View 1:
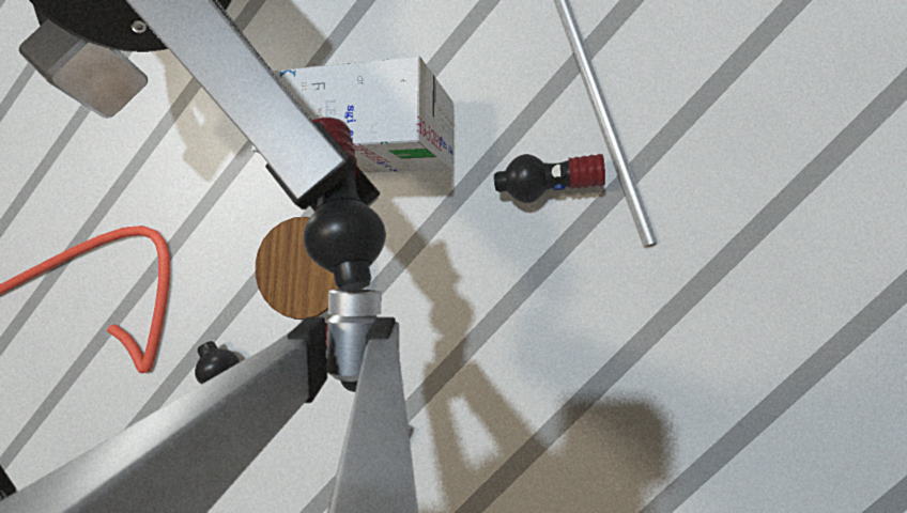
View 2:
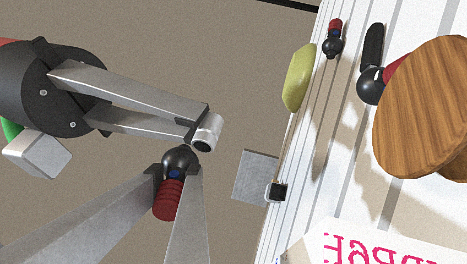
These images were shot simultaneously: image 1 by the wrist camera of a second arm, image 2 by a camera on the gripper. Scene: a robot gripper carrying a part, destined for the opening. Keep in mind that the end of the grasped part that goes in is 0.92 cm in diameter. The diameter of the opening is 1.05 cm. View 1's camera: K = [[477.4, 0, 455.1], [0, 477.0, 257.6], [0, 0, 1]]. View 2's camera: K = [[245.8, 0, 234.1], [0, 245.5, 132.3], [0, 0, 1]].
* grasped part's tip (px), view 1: [354, 286]
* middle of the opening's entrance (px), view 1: [355, 290]
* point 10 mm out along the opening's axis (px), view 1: [356, 254]
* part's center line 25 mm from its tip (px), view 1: [338, 198]
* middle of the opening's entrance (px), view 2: [202, 147]
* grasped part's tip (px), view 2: [184, 149]
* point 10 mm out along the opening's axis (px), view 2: [196, 161]
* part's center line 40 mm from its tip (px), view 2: [169, 201]
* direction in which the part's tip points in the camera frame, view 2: [0.01, -0.57, 0.82]
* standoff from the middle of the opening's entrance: 2 mm
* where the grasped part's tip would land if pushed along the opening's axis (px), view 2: [185, 147]
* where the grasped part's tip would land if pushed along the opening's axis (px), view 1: [354, 293]

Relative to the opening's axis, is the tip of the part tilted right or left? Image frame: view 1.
right

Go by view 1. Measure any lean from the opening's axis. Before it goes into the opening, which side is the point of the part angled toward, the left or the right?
It's angled toward the right.

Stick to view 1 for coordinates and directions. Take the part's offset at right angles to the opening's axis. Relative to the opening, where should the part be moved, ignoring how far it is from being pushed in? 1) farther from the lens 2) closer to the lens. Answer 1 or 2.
1

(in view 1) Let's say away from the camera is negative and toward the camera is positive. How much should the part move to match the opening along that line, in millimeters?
-12 mm

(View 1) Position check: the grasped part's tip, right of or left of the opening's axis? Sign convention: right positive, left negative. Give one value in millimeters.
0

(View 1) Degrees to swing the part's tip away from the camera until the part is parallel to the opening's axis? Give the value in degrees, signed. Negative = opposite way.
18

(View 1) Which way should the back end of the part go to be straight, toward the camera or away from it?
Toward the camera, by 18°.

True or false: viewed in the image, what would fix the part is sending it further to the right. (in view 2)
True

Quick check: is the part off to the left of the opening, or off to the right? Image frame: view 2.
It's off to the left.

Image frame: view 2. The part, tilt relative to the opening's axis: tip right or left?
left
